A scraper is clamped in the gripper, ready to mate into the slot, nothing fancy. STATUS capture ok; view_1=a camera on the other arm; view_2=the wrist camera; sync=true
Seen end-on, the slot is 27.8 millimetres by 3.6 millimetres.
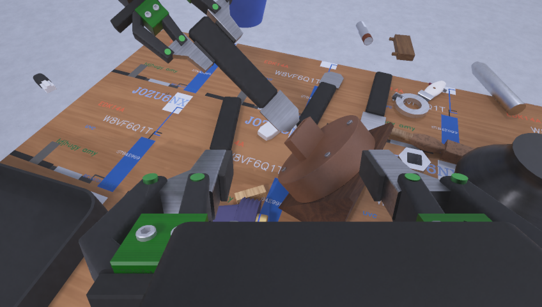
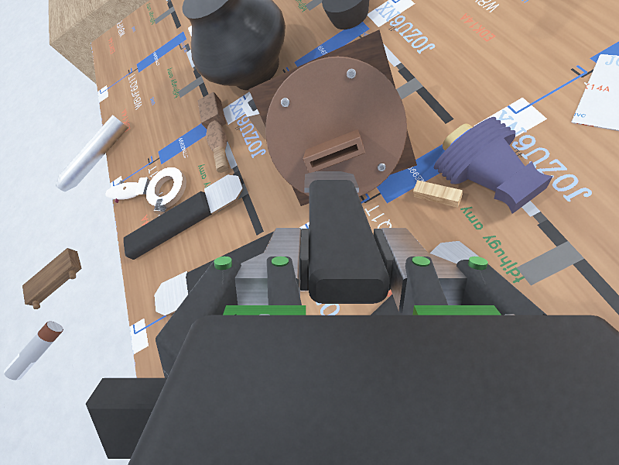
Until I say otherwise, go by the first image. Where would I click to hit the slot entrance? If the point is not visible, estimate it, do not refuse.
[297, 129]

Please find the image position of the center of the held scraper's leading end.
[294, 126]

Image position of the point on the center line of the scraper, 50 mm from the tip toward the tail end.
[254, 85]

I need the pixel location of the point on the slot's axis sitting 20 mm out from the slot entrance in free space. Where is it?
[282, 111]

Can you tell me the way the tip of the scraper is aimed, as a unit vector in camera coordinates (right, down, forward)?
[0.69, 0.67, 0.25]

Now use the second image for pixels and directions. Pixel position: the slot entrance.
[333, 156]

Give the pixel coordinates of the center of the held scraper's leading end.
[328, 172]

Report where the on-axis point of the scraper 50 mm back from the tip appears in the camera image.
[334, 203]

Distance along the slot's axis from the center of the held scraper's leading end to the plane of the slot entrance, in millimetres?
2 mm

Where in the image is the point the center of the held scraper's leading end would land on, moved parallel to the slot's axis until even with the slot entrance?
[328, 171]

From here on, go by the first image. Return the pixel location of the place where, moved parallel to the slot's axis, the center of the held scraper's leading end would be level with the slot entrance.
[295, 127]

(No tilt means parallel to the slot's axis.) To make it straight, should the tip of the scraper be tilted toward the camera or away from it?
The tip should be tilted 3.0° toward the camera.

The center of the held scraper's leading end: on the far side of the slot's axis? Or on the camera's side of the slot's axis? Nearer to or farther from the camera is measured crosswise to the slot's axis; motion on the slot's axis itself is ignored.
Far side

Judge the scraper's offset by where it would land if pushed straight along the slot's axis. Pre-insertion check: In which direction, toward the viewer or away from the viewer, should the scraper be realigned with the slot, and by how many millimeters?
Toward the viewer, 9 mm

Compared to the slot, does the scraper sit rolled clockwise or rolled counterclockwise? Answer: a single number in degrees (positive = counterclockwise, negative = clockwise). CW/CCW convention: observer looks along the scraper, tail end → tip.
-22.2

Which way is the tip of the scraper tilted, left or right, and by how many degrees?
Right, 3.6 degrees

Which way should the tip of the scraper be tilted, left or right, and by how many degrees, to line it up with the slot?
Left, 3.6 degrees

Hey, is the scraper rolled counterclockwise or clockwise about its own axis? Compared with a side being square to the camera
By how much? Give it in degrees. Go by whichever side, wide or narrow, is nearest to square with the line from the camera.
Counterclockwise, 17.5°

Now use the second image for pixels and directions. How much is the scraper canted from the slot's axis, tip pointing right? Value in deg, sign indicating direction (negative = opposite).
-4.3
